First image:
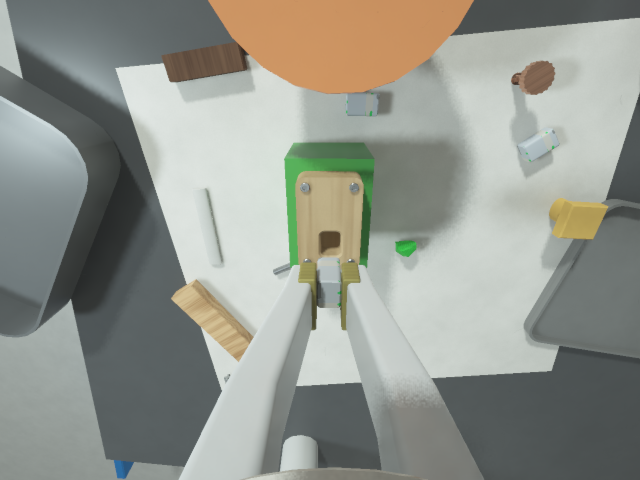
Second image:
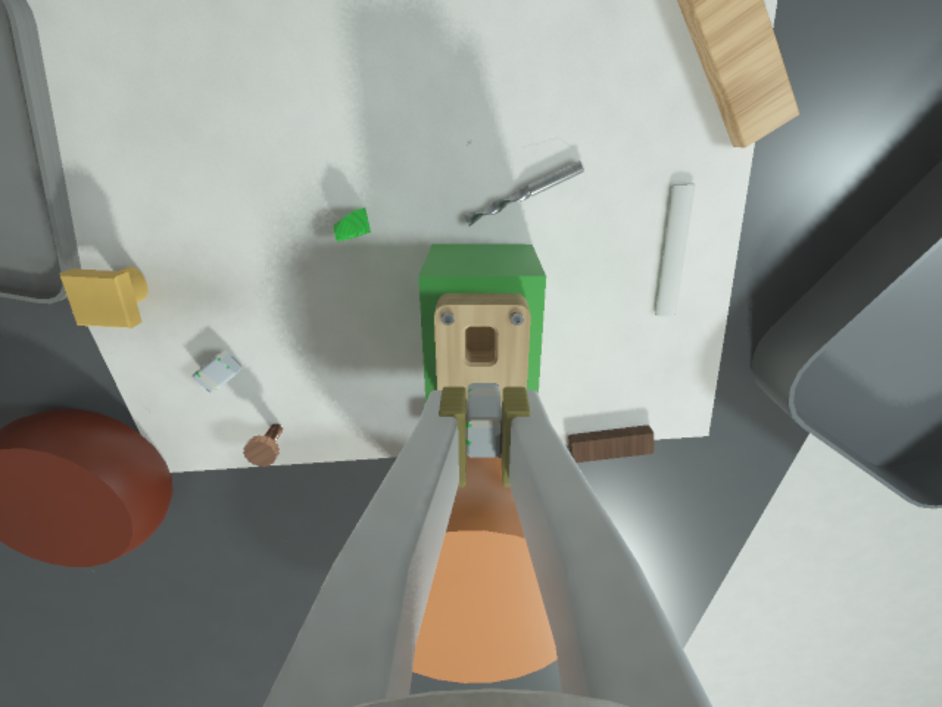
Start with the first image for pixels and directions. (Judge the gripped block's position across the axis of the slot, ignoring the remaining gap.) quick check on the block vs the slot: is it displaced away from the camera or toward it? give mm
toward the camera, 4.1 mm
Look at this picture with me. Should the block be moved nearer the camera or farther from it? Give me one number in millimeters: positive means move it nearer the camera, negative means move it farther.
-4.1 mm
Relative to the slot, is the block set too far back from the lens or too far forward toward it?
Too far forward toward the lens, 4.1 mm.
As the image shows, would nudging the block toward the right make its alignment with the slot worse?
No
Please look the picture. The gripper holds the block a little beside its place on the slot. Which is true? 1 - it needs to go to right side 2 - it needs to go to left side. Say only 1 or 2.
1
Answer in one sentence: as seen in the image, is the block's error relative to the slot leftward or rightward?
Its error is leftward.
